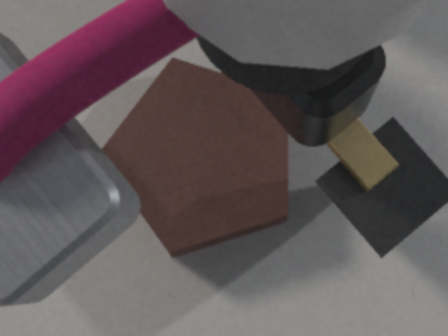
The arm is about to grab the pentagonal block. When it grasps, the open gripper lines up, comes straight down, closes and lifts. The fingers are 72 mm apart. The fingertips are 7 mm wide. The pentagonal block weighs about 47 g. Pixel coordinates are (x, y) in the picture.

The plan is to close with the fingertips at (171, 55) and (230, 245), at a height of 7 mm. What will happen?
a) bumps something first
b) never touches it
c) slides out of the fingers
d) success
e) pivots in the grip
d
